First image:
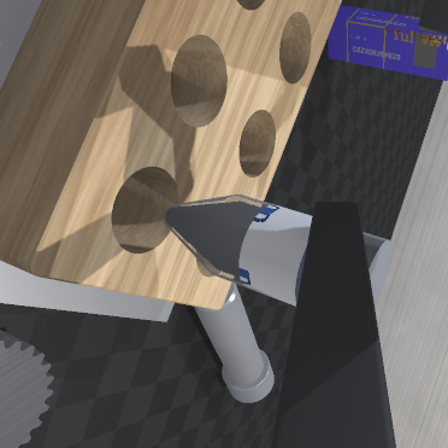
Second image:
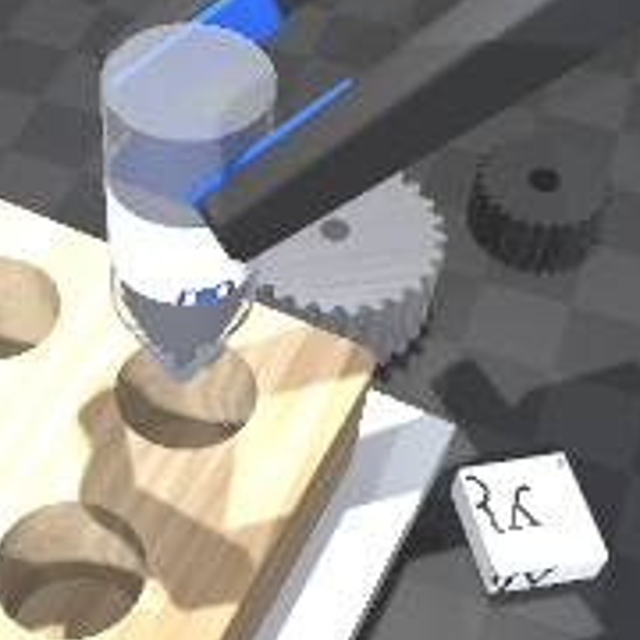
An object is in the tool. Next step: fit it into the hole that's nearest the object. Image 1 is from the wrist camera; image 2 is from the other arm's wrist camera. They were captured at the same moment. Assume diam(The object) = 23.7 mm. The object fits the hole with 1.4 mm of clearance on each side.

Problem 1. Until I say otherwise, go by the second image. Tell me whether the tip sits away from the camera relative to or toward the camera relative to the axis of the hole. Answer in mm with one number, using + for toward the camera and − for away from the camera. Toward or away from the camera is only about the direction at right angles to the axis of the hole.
1
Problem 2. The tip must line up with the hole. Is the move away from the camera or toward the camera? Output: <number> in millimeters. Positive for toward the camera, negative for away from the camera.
-1
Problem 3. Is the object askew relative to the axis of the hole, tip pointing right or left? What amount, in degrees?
0°
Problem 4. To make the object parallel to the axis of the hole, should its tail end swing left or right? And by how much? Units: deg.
0°
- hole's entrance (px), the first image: [148, 210]
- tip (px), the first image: [169, 214]
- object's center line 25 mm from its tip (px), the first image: [241, 239]
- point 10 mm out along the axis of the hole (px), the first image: [175, 220]
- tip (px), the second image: [180, 369]
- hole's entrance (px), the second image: [185, 390]
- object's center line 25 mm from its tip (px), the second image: [183, 276]
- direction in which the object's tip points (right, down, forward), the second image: [0.04, 0.54, 0.84]
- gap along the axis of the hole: 7 mm
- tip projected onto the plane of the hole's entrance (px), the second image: [180, 392]
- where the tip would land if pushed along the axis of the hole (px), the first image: [150, 208]
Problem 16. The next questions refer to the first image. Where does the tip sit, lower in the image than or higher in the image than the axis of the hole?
higher
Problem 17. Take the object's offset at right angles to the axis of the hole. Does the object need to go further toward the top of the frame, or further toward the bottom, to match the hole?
Further toward the bottom
